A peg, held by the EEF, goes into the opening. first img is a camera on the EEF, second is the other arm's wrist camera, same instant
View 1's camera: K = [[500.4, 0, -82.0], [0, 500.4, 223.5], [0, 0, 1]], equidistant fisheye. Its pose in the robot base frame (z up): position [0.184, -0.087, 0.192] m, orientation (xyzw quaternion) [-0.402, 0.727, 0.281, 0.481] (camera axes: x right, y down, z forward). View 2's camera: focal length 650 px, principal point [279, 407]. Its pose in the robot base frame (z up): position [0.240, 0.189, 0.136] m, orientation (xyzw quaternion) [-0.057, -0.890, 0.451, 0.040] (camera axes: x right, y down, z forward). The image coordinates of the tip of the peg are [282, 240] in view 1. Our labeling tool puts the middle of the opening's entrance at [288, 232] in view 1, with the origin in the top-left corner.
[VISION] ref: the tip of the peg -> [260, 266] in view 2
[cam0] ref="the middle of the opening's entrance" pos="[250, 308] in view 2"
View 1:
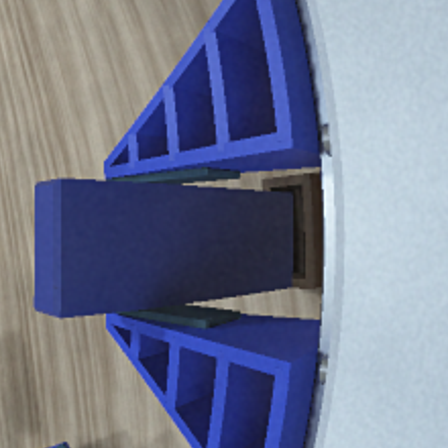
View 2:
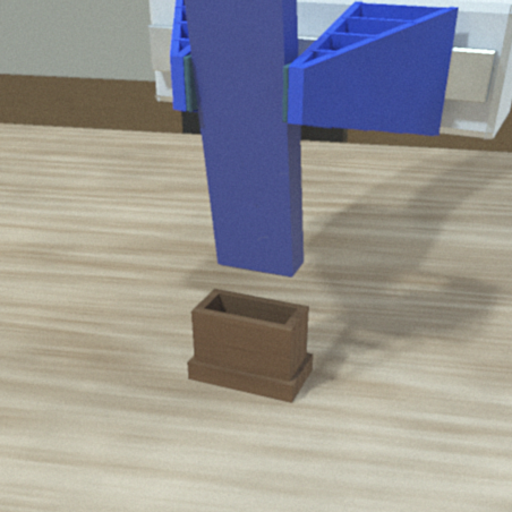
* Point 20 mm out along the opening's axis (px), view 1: [262, 234]
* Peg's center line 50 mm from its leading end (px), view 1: [174, 244]
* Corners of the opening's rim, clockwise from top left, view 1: [270, 187], [301, 184], [305, 278], [273, 278]
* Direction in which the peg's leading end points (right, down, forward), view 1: [0.96, 0.00, 0.26]
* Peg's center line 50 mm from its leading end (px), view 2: [249, 115]
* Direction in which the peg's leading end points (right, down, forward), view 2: [0.05, 0.74, 0.67]
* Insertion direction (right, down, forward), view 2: [-0.02, 0.81, 0.59]
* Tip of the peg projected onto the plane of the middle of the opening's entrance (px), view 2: [260, 304]
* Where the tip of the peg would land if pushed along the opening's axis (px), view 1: [299, 238]
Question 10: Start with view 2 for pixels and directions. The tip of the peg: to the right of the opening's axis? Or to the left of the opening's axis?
Right
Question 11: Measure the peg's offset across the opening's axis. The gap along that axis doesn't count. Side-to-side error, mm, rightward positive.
3.6 mm
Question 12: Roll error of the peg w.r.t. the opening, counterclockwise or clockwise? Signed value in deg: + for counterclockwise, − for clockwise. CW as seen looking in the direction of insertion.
-2
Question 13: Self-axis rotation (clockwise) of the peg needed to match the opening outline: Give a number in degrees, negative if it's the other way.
-2
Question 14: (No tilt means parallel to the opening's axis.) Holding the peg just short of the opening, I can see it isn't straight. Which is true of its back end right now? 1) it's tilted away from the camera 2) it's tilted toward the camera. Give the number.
2
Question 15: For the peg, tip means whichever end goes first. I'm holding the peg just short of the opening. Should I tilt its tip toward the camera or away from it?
Toward the camera.
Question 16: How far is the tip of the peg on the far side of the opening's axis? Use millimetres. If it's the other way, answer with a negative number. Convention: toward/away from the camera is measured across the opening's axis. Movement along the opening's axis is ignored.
3.3
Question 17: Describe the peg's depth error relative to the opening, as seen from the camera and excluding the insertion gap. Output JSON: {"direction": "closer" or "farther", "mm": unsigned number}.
{"direction": "farther", "mm": 3.3}
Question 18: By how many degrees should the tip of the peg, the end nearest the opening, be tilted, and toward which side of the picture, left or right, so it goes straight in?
4° to the left
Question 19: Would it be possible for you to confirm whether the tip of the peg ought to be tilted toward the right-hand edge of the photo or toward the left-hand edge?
It ought to be tilted toward the left-hand edge.
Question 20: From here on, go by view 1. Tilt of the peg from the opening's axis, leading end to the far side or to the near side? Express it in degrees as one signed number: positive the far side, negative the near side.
-7
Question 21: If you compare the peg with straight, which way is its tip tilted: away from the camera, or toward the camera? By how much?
Toward the camera, 7 degrees
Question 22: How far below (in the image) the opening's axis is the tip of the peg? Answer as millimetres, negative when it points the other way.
2.3
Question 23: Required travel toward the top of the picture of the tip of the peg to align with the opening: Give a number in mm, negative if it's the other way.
2.3
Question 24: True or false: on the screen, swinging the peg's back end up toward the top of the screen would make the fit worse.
True
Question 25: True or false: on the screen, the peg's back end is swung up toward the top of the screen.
True
